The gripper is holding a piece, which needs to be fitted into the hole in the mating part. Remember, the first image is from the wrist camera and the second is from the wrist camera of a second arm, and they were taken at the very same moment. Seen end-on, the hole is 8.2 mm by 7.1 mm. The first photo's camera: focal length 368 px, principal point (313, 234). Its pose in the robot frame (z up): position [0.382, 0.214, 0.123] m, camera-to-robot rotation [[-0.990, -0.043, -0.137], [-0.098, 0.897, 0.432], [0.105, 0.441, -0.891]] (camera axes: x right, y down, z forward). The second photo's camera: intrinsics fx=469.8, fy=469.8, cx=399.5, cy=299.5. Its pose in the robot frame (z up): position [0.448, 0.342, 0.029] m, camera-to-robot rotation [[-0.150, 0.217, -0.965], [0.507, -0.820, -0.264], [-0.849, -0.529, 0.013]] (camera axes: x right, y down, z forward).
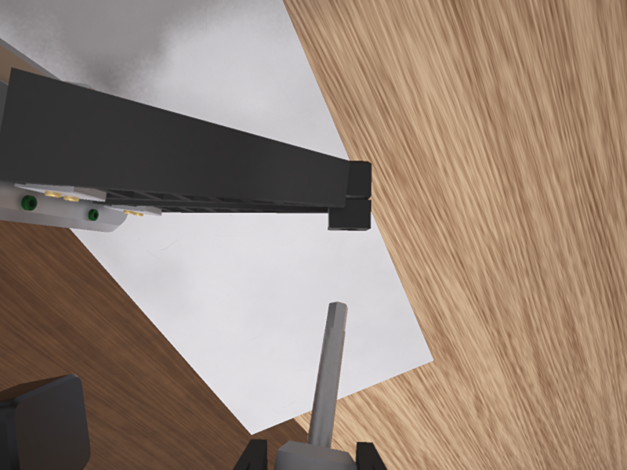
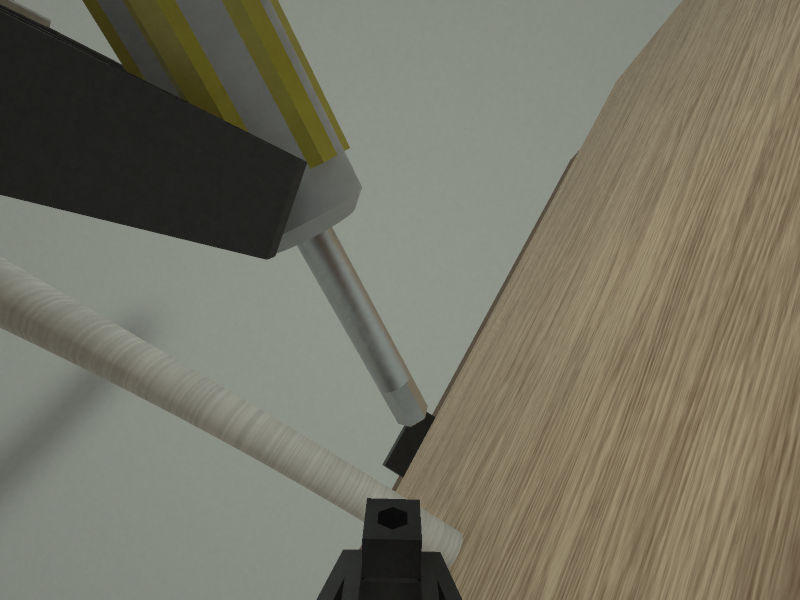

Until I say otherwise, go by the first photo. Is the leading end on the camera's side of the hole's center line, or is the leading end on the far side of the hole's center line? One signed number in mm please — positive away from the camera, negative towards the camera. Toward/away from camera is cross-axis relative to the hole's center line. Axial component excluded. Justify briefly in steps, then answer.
The first photo: leading end at (338, 304), hole at (348, 229)
The second photo: leading end at (414, 416), hole at (392, 517)
Let g be the gap along the axis, d the offset away from the first photo's camera, and s the offset to the right in the first photo
s ≈ -3.0 mm
In the first photo it looks 27.8 mm out along the axis: 1.0 g + 0.07 d = 27.8
In the second photo it looks 4.0 mm across the axis (right is positive): 1.0 d - 0.08 s = 4.0
Solving: g = 27.5 mm, d = 3.8 mm
So: 3.8

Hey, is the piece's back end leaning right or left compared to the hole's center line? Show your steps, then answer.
Leading end at (338, 304)
50 mm back along its center line: (316, 460)
If it were straight, that would be at (336, 444)
The difference has a component of 16.8 px left
At about 3.02 px/mm, that's 16.8 / 3.02 = 5.6 mm
Its back end leans asin(5.6 / 50) = 6° that way, so its leading end points right
So: left

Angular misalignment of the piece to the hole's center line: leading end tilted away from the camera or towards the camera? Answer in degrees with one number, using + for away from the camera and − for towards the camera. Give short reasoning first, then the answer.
If it were straight, the piece would be seen about 97° from end-on
It's seen about 70° from end-on
Its back end leans 97 - 70 = 27° towards the camera, so its leading end points away from the camera
So: 27

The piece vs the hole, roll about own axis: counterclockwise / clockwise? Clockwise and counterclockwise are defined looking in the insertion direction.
clockwise
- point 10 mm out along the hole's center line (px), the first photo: (347, 257)
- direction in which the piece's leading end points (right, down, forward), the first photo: [0.17, -0.85, 0.50]
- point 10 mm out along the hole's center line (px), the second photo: (393, 480)
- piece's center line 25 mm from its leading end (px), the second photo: (362, 323)
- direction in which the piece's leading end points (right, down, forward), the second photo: [0.43, 0.84, 0.33]
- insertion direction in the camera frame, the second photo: [-0.03, 0.98, 0.21]
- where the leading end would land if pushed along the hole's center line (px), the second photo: (409, 526)
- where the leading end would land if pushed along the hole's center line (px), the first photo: (340, 230)
